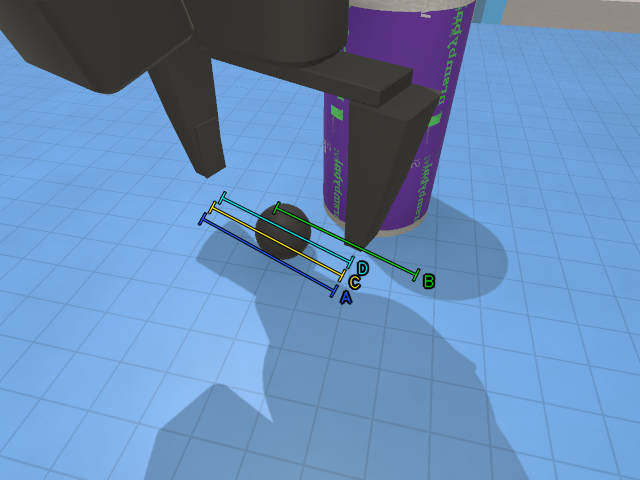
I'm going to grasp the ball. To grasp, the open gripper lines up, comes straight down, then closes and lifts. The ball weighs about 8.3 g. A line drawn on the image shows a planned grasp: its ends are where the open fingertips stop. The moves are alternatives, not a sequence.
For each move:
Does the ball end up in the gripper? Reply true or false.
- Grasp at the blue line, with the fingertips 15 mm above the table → false
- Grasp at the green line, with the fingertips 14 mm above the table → false
